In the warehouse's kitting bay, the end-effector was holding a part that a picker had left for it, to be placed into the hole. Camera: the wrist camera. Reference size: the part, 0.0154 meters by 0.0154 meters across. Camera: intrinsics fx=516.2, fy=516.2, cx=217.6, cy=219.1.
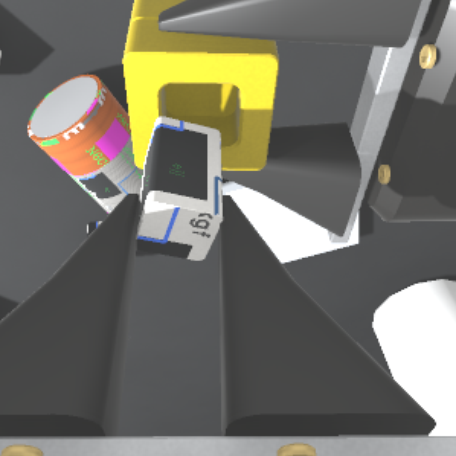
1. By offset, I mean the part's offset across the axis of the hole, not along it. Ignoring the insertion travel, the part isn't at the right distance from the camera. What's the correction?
Bring it closer to the camera.
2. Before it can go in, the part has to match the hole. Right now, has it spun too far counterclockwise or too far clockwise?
clockwise
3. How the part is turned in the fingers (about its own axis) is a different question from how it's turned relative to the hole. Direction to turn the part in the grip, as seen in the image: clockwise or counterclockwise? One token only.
counterclockwise
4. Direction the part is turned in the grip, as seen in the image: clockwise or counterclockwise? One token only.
clockwise
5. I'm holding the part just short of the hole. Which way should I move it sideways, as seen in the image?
Right.
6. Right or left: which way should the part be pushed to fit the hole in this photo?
It should be pushed to the right.
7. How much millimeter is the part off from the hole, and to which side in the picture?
4.4 mm to the left
